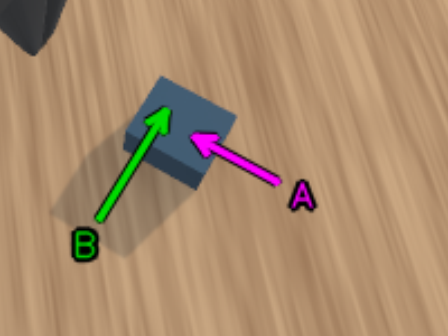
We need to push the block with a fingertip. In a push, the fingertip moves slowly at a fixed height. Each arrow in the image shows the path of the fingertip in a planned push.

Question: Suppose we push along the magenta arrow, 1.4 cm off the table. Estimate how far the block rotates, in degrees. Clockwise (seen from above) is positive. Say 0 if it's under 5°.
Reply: 0
